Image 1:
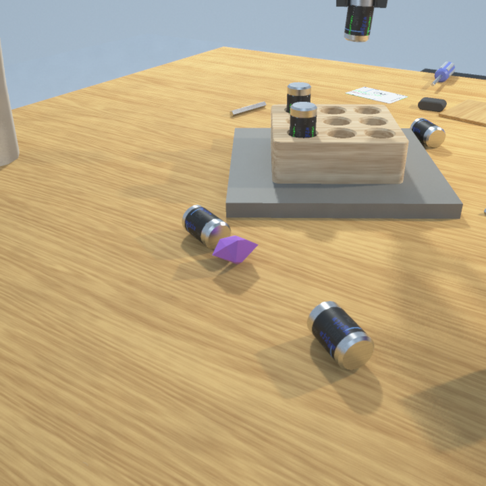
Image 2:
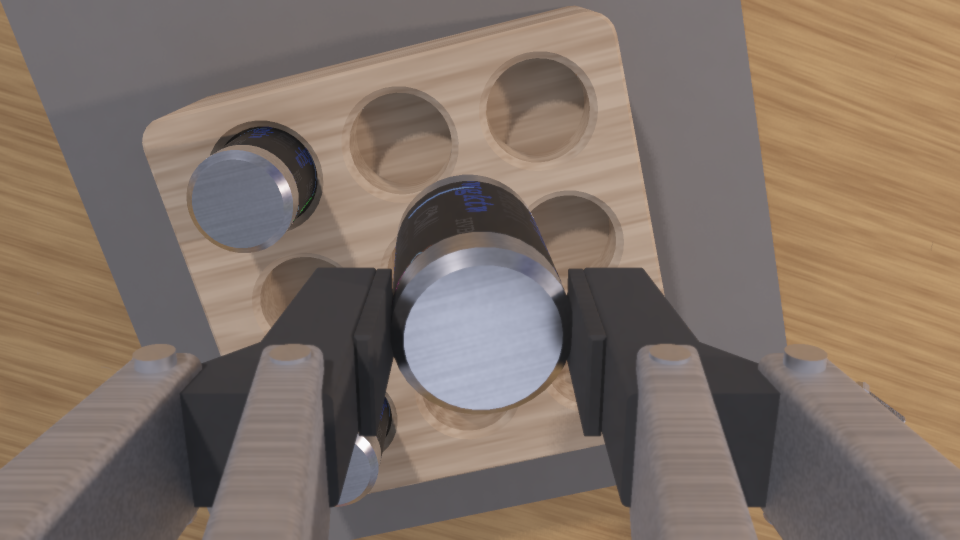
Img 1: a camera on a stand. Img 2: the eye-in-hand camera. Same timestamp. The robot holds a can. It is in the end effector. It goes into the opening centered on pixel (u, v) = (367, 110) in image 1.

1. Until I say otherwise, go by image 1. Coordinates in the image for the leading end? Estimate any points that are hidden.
(356, 39)
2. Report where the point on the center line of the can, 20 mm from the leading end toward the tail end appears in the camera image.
(359, 20)
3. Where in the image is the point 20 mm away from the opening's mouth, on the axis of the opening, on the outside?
(369, 92)
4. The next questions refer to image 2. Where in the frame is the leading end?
(466, 239)
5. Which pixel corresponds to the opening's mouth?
(538, 112)
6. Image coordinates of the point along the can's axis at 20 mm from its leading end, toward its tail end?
(473, 277)
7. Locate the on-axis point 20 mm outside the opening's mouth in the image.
(543, 124)
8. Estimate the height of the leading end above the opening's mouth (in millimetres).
79.6
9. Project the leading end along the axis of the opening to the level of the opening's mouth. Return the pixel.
(470, 156)
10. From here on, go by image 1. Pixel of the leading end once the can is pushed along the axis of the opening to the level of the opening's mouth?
(349, 112)
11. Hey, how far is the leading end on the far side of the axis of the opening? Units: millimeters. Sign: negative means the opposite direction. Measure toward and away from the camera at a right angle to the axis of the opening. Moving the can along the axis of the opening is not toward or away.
-11.3
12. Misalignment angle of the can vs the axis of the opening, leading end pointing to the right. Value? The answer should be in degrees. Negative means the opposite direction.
-4
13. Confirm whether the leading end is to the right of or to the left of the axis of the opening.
Left
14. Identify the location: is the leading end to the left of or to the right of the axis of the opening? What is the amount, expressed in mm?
19.6 mm left
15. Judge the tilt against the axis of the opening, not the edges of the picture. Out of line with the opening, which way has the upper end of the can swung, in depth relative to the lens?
Toward the lens
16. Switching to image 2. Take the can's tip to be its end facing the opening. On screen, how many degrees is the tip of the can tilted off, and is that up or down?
2°, up
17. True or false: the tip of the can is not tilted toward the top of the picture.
False
